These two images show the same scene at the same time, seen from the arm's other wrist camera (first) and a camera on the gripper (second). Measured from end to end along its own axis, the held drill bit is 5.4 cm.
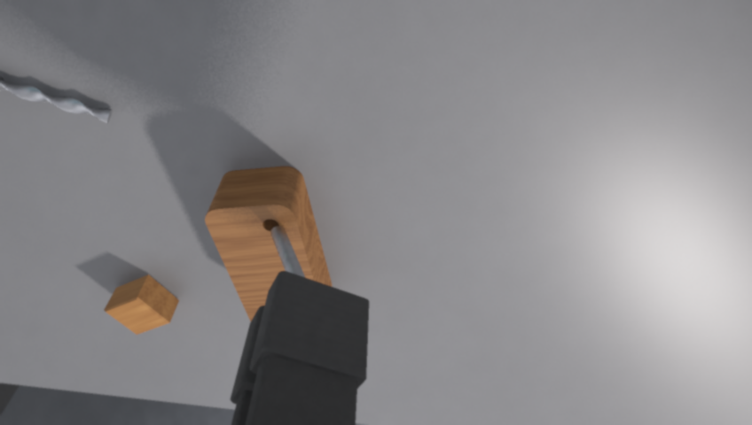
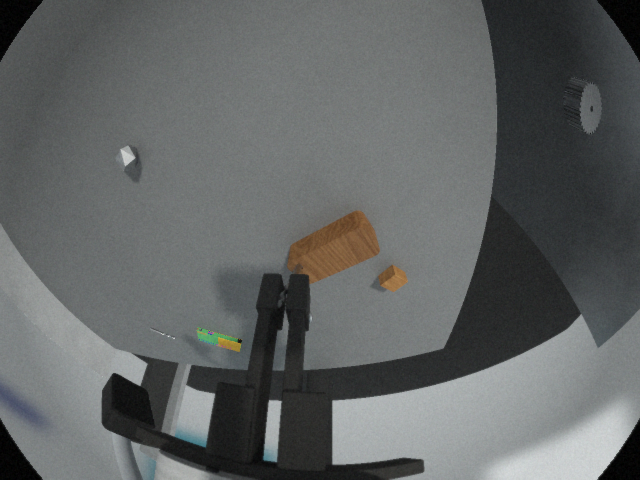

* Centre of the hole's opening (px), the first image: x=271, y=225
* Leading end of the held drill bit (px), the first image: x=277, y=230
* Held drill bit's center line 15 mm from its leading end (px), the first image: x=292, y=266
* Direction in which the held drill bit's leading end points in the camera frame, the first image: [-0.42, -0.68, 0.61]
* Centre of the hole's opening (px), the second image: x=299, y=267
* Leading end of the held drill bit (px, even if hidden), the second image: x=299, y=266
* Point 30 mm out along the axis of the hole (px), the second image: x=296, y=301
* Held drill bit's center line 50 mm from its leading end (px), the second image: x=281, y=300
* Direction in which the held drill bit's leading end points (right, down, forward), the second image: [0.10, -0.24, 0.97]
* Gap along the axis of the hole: 1.0 mm
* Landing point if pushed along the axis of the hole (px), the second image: x=299, y=265
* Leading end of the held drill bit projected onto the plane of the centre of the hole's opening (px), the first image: x=277, y=228
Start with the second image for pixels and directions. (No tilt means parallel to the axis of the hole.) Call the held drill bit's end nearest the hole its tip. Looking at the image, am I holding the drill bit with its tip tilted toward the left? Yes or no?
No
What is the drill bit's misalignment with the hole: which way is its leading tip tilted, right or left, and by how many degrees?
Right, 8 degrees
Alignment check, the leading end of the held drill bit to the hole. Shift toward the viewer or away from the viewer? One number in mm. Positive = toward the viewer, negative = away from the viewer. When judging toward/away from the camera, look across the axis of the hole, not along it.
-2.2
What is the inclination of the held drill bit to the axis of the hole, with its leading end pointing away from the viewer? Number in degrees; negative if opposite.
25
